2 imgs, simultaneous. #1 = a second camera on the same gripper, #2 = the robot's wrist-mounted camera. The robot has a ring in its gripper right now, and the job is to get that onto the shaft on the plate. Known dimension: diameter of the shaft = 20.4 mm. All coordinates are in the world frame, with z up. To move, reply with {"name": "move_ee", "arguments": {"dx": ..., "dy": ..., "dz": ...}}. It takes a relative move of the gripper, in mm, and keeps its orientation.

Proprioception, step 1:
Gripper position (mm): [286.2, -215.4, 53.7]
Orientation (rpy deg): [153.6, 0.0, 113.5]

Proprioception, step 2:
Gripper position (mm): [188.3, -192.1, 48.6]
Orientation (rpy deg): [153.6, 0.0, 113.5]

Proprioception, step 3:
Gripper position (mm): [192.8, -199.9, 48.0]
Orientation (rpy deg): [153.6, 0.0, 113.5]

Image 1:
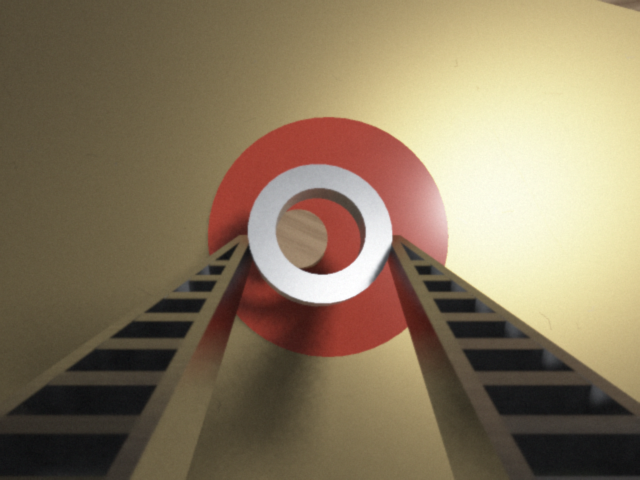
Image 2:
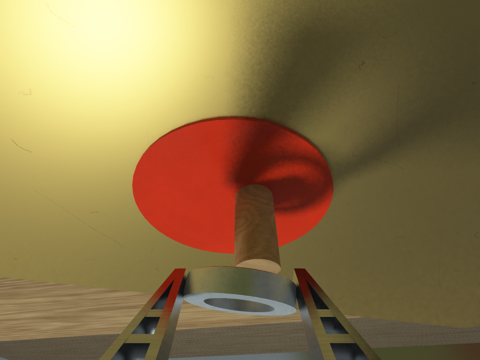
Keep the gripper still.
{"name": "move_ee", "arguments": {"dx": 0.0, "dy": 0.0, "dz": 0.0}}

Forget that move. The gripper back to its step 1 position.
{"name": "move_ee", "arguments": {"dx": 93.4, "dy": -15.5, "dz": 5.7}}
